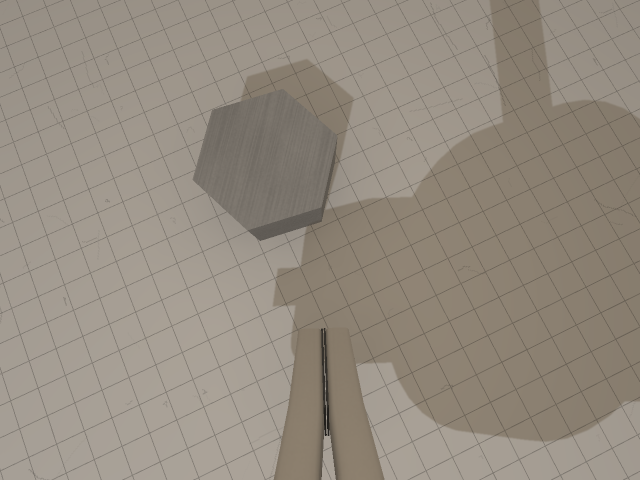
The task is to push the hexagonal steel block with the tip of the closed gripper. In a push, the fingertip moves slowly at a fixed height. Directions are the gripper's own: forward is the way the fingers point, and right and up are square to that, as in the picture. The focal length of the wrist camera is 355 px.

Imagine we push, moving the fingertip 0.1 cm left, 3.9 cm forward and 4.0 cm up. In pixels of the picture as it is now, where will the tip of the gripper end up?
[315, 187]

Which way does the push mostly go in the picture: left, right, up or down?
up

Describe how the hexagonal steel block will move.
It slides, and turns counterclockwise by about 15° (seen from above).

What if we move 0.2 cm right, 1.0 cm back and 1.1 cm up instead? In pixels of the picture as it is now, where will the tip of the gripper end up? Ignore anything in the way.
[329, 345]
